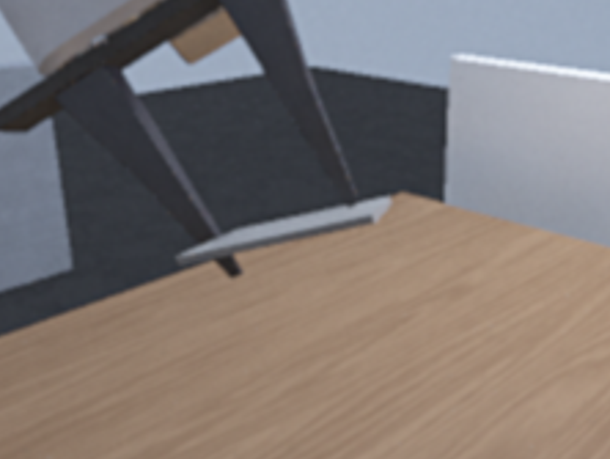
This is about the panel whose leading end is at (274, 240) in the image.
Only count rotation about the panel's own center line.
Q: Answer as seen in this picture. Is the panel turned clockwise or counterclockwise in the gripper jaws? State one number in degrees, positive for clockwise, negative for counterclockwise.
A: 19
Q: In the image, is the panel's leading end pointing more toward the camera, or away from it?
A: Toward
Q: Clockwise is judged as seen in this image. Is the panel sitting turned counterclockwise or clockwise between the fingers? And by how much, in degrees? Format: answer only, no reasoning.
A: Clockwise, 19°
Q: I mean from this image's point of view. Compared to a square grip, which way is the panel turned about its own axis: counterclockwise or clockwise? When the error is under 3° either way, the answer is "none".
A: Clockwise
